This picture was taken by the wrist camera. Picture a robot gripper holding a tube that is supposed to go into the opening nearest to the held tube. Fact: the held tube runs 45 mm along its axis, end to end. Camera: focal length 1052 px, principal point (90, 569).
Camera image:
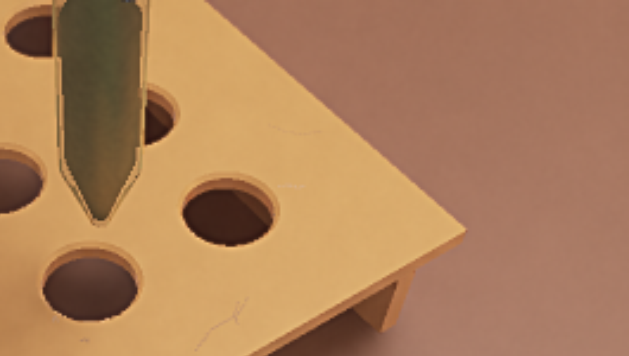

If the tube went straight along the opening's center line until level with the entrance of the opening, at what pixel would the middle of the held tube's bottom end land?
(99, 279)
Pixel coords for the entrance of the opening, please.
(90, 280)
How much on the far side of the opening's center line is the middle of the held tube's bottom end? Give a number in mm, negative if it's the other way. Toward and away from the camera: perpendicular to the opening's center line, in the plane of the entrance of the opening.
+0.3
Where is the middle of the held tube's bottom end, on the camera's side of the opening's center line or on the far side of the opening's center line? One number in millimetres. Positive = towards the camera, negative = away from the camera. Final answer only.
-0.3
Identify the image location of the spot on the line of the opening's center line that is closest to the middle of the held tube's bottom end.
(89, 221)
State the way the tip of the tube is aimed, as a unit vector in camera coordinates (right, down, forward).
[0.01, 0.46, 0.89]
